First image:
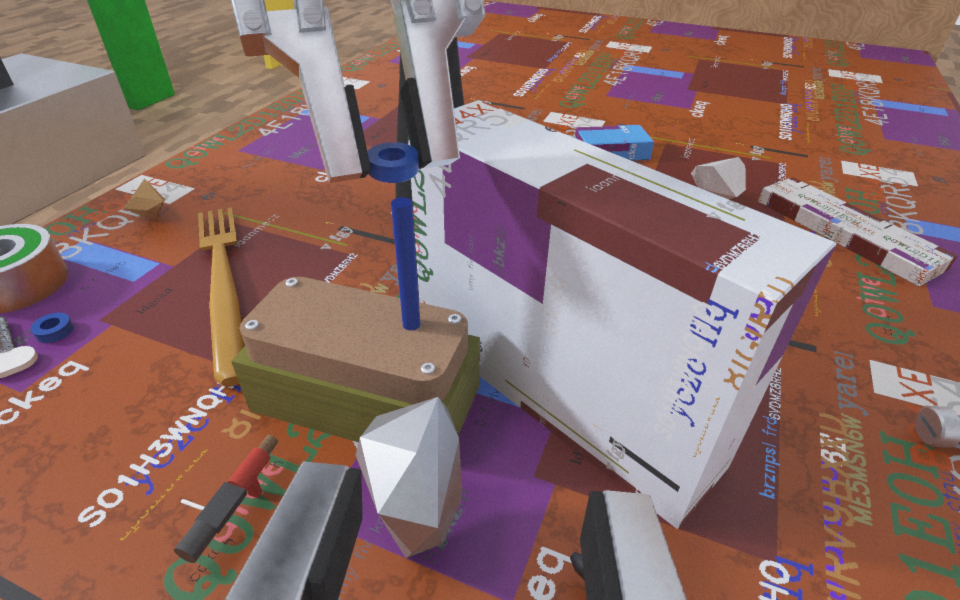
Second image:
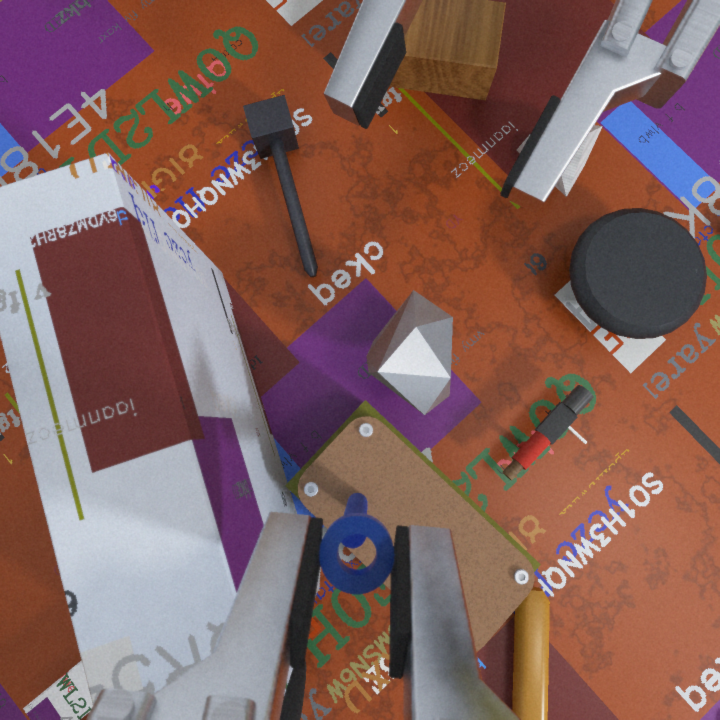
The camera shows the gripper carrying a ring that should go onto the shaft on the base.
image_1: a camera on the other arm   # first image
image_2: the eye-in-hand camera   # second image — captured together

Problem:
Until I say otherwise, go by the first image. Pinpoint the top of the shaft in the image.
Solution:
x=401, y=202
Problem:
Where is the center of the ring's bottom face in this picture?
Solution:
x=393, y=170
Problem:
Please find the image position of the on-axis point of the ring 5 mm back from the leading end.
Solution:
x=392, y=155
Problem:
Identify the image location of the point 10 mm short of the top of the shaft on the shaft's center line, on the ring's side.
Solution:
x=399, y=173
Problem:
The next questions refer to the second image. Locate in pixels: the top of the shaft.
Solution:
x=352, y=533
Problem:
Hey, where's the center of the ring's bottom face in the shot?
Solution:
x=357, y=549
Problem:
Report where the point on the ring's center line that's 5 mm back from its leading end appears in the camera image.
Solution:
x=356, y=554
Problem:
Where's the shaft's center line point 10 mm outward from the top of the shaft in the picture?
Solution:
x=351, y=543
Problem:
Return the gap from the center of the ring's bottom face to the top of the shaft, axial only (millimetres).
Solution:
10.6 mm
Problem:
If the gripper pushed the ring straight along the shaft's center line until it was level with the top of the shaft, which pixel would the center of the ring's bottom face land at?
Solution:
x=358, y=539
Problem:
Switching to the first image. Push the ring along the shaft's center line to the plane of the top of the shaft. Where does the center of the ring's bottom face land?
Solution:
x=396, y=201
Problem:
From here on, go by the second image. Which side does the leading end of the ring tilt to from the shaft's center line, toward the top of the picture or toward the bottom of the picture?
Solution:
Down
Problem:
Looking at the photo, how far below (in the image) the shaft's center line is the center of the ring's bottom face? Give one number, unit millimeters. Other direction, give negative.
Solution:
1.1
